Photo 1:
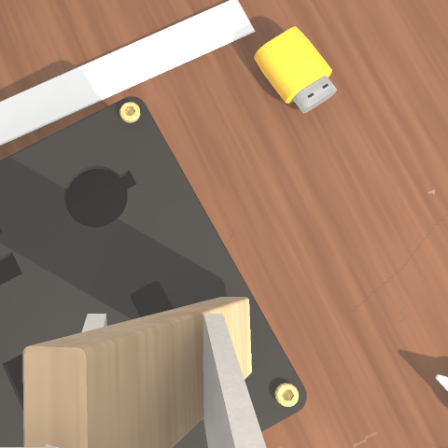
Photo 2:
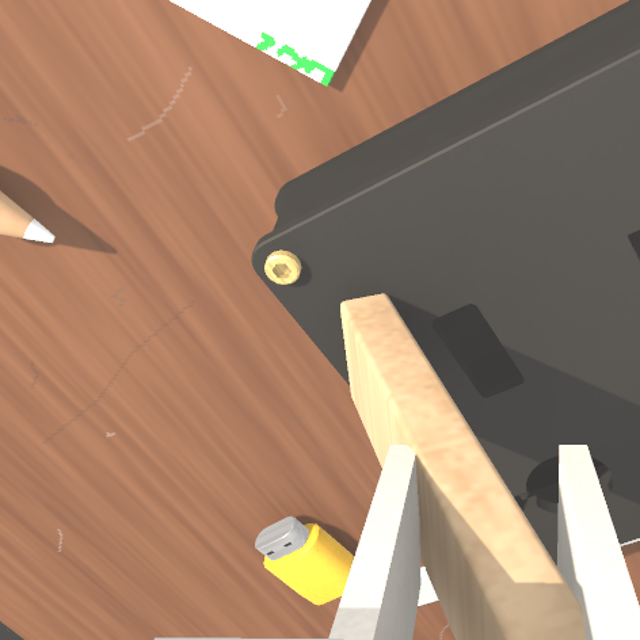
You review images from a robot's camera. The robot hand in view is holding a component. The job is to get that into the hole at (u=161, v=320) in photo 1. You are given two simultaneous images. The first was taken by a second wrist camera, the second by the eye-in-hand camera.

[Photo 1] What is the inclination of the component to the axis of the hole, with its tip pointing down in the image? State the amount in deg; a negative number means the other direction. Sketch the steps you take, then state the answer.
Tip at (235, 334)
50 mm back along its center line: (176, 367)
If it were straight, that would be at (268, 335)
The difference has a component of 32.9 px down in the image
At about 5.33 px/mm, that's 32.9 / 5.33 = 6.2 mm
Its tail end leans asin(6.2 / 50) = 7° that way, so its tip points up in the image
=> -7

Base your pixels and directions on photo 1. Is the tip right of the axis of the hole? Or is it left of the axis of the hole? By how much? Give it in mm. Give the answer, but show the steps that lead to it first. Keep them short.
Tip at (235, 334), hole at (161, 320)
Gap along the axis ≈ 2.6 mm
Pushed straight in, it lands at (233, 334)
Its miss has a component of 72.3 px right
Scale that way ≈ 3.54 px/mm
Offset = 72.3 / 3.54 = 20.4 mm
=> Right, 20.4 mm

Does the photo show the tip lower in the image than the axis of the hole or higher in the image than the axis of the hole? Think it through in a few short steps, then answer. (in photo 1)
Tip at (235, 334), hole at (161, 320)
Gap along the axis ≈ 2.6 mm
Pushed straight in, it lands at (233, 334)
Its miss has a component of 14.0 px down in the image
Scale that way ≈ 3.59 px/mm
Offset = 14.0 / 3.59 = 3.9 mm
=> Lower

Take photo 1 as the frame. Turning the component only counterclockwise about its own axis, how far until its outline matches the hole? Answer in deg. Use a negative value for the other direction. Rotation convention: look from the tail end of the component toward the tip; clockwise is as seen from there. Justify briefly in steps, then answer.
Across its tip, its midline runs from (233, 299) to (236, 370)
Matched to the hole, that would run from (217, 303) to (252, 367)
So it's rolled about 28° clockwise
=> 28

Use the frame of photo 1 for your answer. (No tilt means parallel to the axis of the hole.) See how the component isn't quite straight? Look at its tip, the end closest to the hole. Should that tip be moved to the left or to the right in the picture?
Left

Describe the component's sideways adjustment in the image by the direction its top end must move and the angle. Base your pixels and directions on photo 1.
Right, 20°
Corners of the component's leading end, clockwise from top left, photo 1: (220, 299), (247, 299), (250, 371), (223, 370)
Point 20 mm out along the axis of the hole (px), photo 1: (161, 319)
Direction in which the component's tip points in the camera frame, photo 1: [0.38, 0.06, 0.92]
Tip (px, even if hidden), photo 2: (368, 346)
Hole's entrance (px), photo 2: (479, 352)
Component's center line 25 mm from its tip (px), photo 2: (406, 419)
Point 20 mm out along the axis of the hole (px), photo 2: (479, 425)
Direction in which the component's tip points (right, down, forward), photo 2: [-0.35, -0.43, 0.83]
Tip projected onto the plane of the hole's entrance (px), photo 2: (370, 337)

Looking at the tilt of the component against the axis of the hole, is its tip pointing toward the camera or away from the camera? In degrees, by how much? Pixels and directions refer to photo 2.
Away, 10 degrees

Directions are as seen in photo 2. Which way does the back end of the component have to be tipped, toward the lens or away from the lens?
Away from the lens
